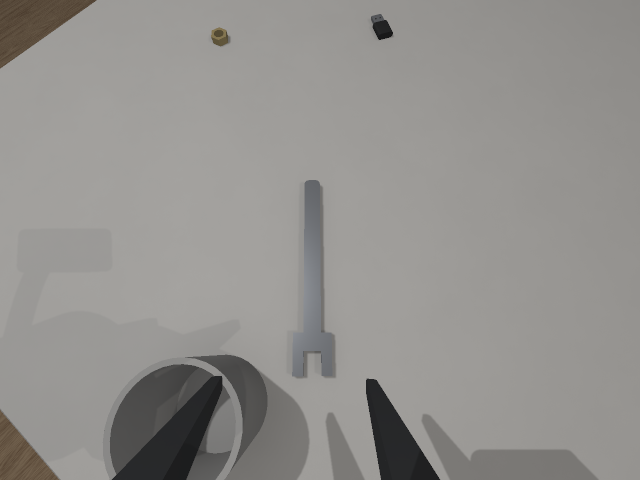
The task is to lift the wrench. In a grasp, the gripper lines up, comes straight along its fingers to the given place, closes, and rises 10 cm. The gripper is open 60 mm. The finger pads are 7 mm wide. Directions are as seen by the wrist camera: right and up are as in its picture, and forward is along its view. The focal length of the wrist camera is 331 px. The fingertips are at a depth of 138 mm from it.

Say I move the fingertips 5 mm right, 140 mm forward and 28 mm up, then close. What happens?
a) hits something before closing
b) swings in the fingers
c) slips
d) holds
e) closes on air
d

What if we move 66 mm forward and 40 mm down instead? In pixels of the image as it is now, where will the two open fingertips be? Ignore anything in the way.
[254, 400] and [351, 402]

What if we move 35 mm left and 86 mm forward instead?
[207, 327] and [296, 329]

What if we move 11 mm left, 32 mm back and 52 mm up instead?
[157, 263] and [344, 266]

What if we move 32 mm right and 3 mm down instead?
[298, 389] and [442, 391]

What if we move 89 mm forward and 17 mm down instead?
[260, 350] and [347, 352]

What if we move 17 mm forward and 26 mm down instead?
[232, 422] and [361, 424]

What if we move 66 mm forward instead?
[253, 336] and [351, 337]

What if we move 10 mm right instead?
[245, 381] and [389, 384]
